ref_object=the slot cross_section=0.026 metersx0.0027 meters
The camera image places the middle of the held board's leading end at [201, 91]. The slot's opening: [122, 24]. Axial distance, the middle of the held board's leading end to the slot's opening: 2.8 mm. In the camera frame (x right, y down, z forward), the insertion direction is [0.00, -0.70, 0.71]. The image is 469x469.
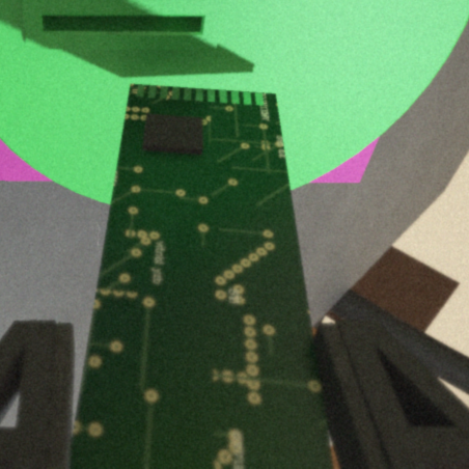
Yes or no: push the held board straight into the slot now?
No. Tilt the held board's rear end 8° to the right, pivoting on its tip. Move the held board 11.3 mm to the left and 13.6 mm toward the viewer. Then guide it straight in.
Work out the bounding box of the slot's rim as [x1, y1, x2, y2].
[41, 16, 202, 33]
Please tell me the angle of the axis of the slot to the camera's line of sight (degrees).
25°
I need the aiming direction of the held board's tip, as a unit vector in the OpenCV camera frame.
[0.13, -0.72, 0.68]
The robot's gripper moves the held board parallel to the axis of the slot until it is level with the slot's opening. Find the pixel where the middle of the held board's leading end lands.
[199, 83]
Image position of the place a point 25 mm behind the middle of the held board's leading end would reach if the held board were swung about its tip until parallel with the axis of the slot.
[224, 186]
